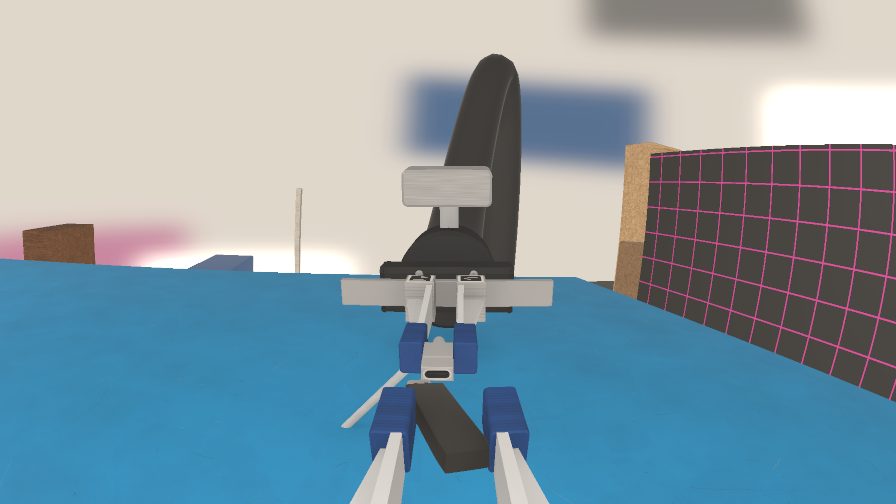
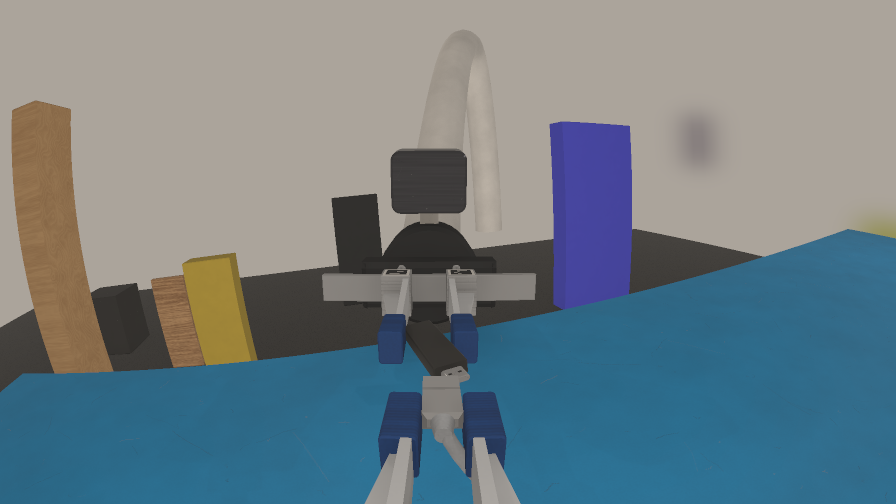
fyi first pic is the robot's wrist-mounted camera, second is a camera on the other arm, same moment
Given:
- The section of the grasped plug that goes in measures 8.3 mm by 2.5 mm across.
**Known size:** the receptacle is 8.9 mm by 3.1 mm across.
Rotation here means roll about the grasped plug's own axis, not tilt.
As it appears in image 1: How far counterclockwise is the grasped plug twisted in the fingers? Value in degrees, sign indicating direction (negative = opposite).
-6.2

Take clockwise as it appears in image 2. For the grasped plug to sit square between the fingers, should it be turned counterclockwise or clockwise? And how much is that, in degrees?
6.2° clockwise
